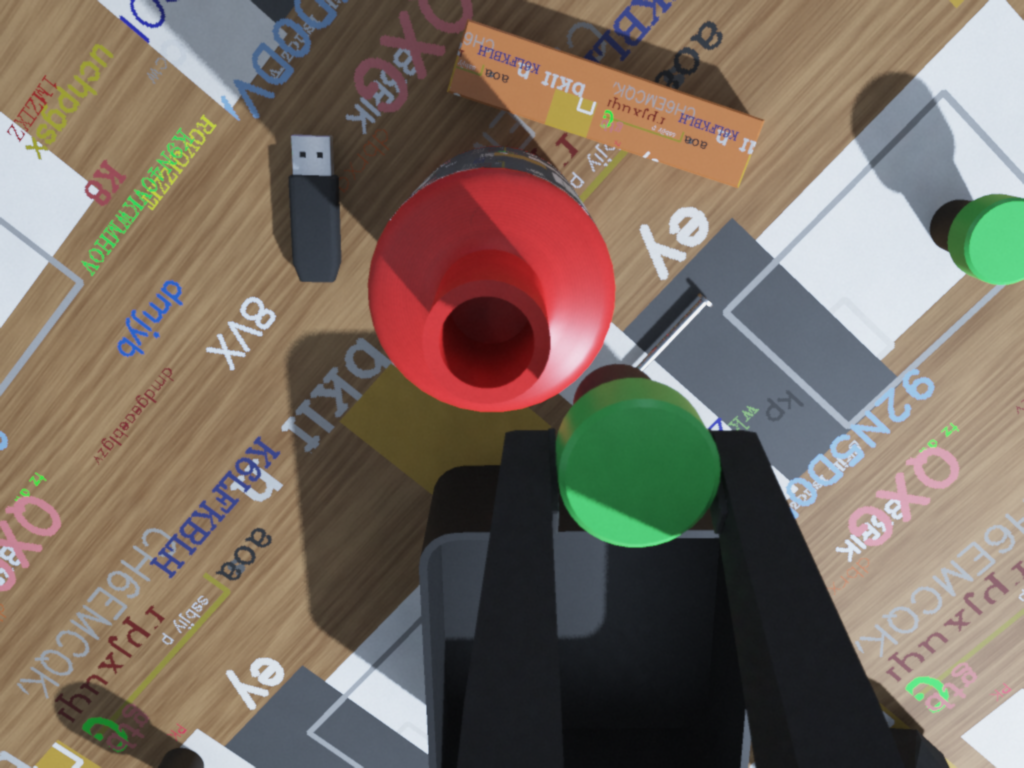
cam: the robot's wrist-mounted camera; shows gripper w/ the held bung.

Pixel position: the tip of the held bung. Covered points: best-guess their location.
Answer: [616, 405]
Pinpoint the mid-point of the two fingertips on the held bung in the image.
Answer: [628, 439]
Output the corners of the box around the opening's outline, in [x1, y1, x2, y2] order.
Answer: [439, 296, 534, 388]
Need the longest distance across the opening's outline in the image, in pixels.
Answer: 96 px
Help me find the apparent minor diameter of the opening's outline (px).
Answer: 91 px
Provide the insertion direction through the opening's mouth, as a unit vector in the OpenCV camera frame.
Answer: [0.00, -0.32, 0.95]
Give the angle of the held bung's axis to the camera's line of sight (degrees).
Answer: 21°
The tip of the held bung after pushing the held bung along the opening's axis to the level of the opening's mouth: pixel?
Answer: [614, 398]
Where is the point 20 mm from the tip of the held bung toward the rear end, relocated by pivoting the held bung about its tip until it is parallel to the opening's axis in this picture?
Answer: [629, 445]
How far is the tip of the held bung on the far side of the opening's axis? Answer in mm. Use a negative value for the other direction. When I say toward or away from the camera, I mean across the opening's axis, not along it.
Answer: 14.7
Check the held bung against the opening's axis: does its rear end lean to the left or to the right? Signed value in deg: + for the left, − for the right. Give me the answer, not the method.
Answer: 0
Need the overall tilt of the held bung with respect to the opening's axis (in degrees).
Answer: 0°
